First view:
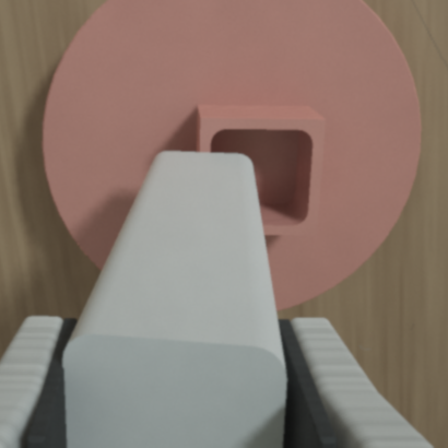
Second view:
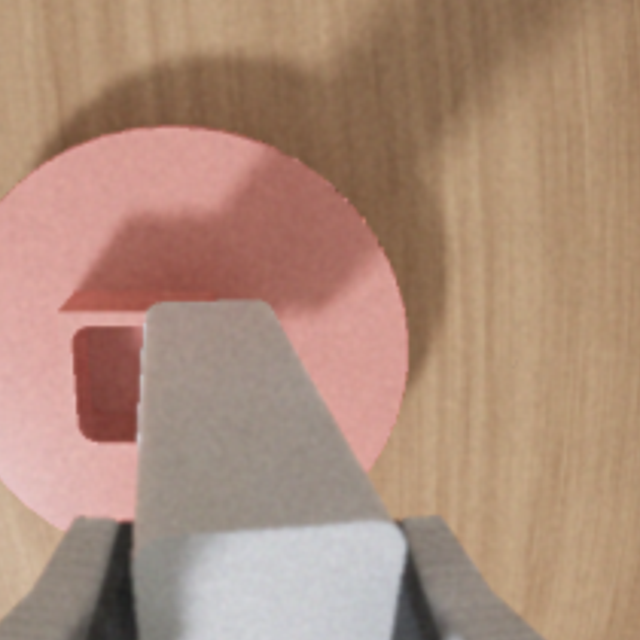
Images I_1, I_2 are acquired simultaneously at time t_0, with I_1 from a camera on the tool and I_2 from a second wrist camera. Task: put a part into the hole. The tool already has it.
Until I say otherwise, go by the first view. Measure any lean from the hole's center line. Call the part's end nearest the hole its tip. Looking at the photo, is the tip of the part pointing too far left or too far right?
It's pointing too far right.
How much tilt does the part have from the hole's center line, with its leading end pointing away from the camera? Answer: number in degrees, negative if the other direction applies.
1.9
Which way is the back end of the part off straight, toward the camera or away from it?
Toward the camera, by 1.9°.
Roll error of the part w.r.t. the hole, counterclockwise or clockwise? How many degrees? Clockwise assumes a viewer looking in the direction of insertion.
0.0 deg
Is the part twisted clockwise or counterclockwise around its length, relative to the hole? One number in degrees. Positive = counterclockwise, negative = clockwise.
0.0
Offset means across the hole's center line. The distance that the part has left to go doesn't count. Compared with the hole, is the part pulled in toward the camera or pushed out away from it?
Pushed out
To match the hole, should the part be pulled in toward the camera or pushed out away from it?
Pulled in
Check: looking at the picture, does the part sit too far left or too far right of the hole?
Too far left
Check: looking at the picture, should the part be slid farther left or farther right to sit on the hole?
Farther right
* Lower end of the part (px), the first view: [201, 200]
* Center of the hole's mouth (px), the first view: [260, 178]
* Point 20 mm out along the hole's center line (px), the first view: [270, 200]
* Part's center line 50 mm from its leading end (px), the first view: [192, 274]
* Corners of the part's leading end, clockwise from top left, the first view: [152, 150], [253, 154], [249, 248], [152, 243]
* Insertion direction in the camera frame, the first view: [0.02, -0.22, 0.98]
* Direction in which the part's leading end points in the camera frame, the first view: [0.11, -0.21, 0.97]
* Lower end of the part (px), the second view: [210, 363]
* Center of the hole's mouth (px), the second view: [136, 386]
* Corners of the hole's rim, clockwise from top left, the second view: [70, 325], [199, 326], [201, 444], [79, 442]
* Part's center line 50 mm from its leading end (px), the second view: [229, 455]
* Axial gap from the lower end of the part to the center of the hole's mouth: 2 mm
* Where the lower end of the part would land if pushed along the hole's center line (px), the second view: [210, 360]
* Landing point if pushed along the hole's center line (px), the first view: [201, 198]
